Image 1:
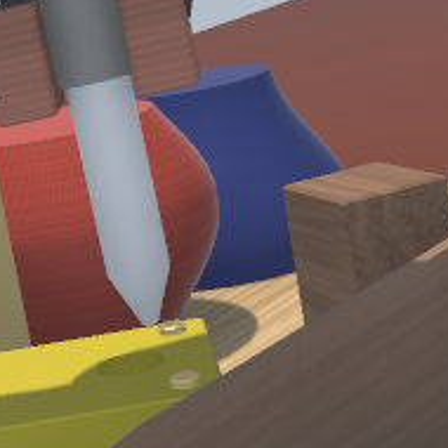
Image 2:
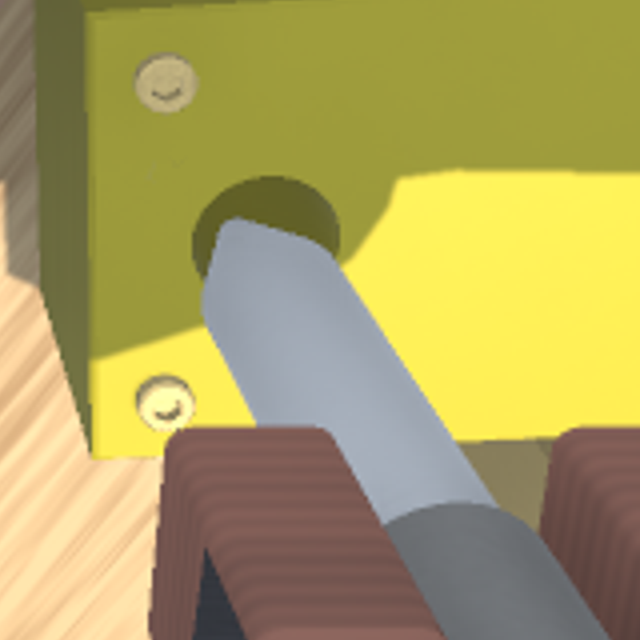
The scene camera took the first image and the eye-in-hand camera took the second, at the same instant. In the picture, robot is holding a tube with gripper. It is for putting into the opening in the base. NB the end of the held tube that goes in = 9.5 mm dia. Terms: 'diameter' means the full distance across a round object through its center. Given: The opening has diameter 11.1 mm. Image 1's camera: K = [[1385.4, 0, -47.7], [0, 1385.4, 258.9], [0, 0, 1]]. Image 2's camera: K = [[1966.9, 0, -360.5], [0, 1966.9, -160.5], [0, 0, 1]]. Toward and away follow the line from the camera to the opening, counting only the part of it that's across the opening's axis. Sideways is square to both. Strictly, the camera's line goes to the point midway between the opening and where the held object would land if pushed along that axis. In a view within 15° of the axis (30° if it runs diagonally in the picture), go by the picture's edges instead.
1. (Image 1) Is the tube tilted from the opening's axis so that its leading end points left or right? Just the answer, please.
right
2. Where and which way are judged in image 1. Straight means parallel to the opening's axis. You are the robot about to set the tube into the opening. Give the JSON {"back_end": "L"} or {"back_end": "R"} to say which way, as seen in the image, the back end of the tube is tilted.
{"back_end": "L"}
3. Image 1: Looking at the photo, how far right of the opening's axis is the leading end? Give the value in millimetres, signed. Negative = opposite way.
4
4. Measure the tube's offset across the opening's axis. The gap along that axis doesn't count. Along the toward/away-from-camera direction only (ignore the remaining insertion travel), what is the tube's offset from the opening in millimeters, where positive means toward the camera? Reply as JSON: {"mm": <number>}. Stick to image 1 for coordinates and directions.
{"mm": 5}
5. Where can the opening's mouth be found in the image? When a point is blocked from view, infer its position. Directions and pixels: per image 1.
(130, 363)
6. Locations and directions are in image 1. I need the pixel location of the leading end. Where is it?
(150, 323)
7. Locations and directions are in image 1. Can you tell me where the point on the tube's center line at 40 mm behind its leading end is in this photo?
(93, 65)
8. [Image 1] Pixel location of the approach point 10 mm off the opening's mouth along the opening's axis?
(119, 303)
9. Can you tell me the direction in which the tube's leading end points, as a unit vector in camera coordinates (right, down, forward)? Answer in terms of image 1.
[0.24, 0.95, 0.21]
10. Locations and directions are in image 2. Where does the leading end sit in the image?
(235, 233)
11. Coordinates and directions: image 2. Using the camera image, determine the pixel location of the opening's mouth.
(265, 242)
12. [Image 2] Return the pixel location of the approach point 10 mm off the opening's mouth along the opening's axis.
(304, 313)
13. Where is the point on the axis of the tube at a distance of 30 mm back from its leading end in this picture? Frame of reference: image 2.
(390, 499)
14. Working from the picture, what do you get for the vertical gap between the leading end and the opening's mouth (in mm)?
7 mm
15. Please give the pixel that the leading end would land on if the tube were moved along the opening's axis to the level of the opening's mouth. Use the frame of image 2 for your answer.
(210, 183)
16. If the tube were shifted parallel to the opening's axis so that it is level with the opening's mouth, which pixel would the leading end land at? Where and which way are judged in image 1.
(158, 369)
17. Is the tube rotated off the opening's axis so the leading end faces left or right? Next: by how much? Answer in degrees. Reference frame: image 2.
left, 2°
